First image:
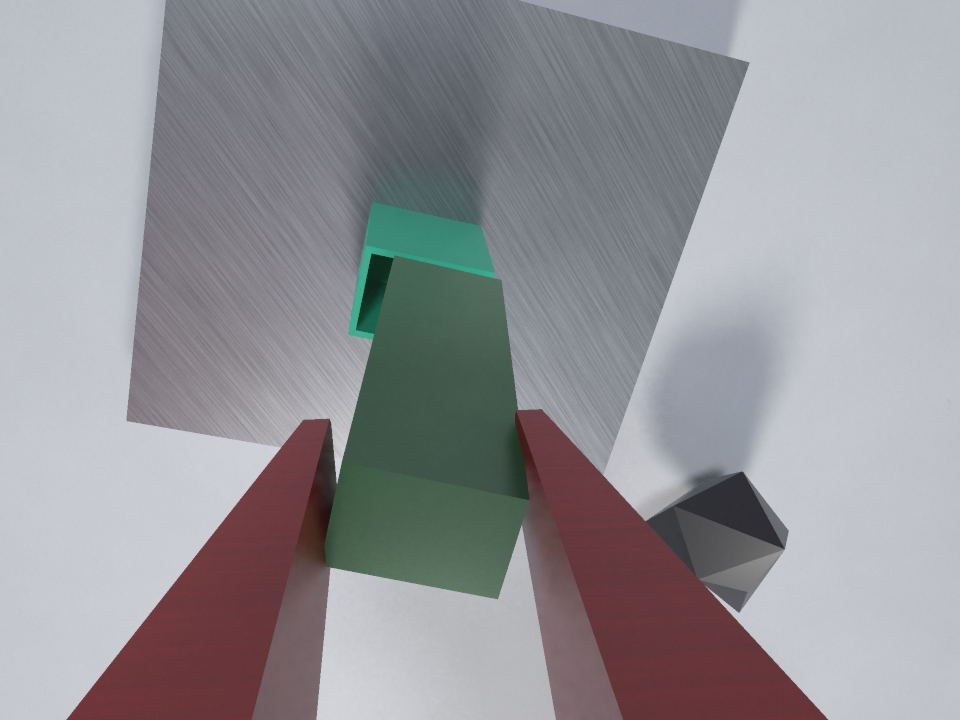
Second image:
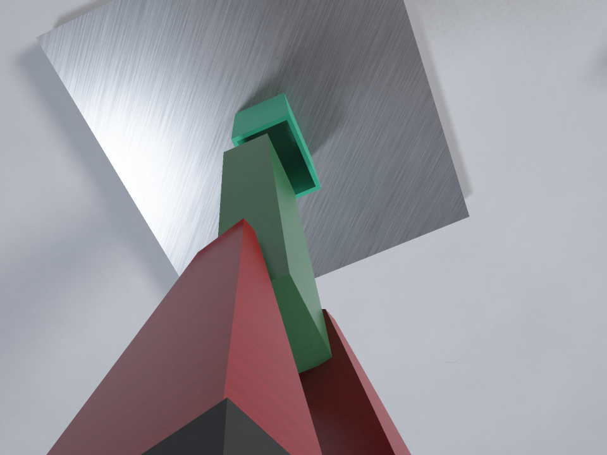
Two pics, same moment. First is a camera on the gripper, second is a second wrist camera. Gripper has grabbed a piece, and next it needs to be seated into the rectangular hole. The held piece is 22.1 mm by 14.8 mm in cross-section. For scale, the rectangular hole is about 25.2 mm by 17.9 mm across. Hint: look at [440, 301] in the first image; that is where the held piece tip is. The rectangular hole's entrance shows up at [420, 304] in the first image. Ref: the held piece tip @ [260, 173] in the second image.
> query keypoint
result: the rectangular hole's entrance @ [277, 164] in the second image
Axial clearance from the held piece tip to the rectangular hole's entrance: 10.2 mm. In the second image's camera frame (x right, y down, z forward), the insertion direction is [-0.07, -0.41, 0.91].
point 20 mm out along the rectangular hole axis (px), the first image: [422, 340]
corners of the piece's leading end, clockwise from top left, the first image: [394, 255], [501, 279], [483, 345], [379, 322]
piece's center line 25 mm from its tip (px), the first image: [436, 349]
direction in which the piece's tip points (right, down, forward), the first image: [-0.01, -0.41, 0.91]
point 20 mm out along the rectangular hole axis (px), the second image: [279, 184]
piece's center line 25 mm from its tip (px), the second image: [263, 206]
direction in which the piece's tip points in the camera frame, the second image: [-0.10, -0.46, 0.88]
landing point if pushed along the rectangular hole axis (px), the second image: [259, 163]
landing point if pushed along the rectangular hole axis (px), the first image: [438, 284]

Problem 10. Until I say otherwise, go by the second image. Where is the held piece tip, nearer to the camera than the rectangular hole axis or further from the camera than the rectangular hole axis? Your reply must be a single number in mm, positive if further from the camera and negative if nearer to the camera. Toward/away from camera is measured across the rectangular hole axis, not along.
-0.8

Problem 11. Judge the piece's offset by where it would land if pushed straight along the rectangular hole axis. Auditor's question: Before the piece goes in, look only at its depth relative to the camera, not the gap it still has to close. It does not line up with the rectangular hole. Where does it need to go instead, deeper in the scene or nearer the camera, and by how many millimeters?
Deeper in the scene, 0.8 mm

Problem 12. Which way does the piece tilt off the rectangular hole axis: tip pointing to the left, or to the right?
left

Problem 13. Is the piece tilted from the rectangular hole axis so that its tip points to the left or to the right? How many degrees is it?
left, 2 degrees

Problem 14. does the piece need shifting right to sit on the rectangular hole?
yes

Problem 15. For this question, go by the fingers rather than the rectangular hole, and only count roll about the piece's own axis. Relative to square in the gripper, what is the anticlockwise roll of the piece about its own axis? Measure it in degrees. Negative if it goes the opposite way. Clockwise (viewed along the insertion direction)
-14

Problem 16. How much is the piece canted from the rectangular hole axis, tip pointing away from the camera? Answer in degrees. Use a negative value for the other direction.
-3
